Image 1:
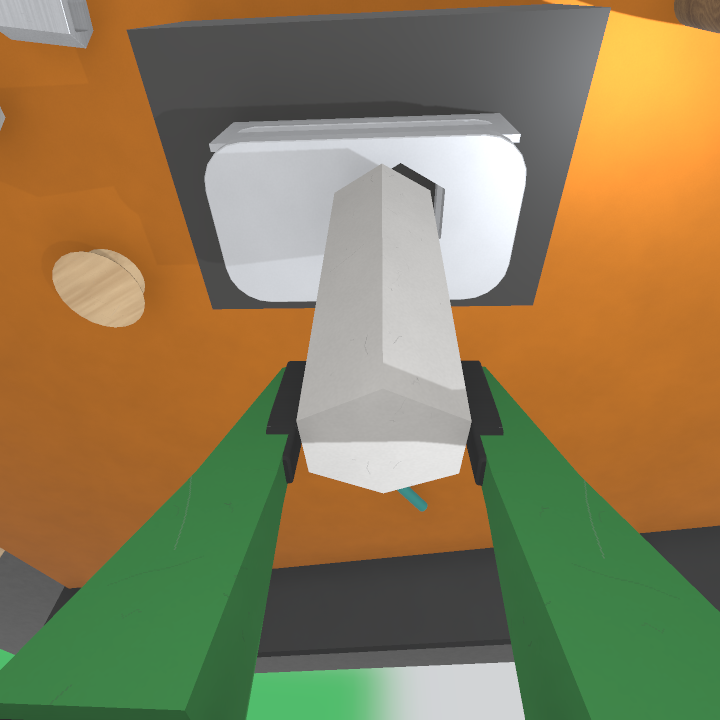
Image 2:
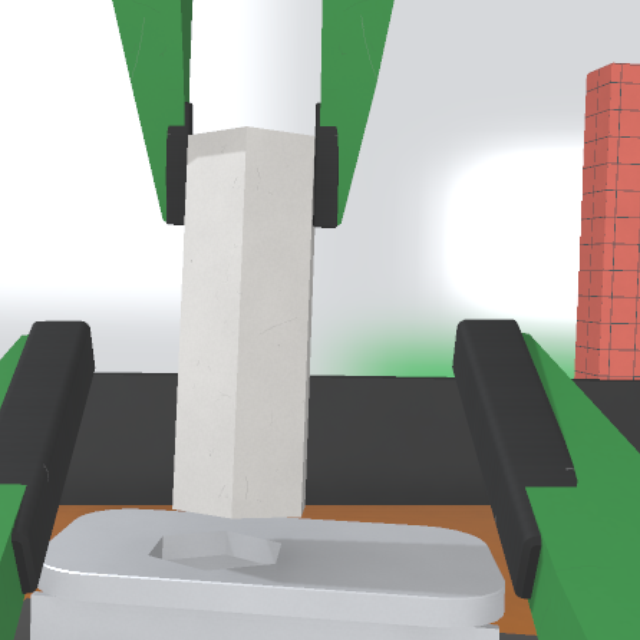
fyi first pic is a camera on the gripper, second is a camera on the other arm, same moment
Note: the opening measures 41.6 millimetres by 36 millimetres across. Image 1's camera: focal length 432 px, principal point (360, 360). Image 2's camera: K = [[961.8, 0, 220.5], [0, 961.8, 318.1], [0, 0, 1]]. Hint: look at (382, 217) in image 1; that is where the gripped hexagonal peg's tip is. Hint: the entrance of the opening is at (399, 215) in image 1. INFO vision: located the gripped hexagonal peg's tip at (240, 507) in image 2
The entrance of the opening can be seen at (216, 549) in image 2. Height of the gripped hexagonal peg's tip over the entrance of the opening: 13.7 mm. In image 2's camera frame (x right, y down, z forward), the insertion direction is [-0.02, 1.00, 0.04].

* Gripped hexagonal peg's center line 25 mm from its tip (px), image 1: (382, 252)
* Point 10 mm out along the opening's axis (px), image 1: (400, 225)
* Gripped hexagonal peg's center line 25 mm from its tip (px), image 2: (244, 419)
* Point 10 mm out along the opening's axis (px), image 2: (217, 515)
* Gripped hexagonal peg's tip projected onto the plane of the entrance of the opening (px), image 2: (239, 555)
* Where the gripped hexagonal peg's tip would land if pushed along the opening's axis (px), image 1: (382, 204)
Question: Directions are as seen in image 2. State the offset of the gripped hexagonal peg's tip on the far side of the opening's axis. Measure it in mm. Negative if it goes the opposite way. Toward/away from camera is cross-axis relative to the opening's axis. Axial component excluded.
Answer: -6
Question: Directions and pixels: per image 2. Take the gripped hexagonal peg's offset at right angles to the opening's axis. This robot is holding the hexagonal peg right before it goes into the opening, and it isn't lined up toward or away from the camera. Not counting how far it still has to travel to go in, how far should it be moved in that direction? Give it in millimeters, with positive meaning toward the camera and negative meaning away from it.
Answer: -6 mm
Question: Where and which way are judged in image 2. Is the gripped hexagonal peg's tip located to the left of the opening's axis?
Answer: No
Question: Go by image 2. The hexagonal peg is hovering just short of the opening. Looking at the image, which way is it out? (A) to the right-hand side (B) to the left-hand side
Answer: A
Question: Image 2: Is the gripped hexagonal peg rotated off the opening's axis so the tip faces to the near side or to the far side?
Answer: Near side
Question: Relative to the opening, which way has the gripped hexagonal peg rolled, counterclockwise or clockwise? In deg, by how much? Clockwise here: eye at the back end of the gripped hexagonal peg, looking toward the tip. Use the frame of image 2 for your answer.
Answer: 0°
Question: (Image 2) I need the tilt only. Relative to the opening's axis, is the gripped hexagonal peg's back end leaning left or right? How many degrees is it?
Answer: 1° right
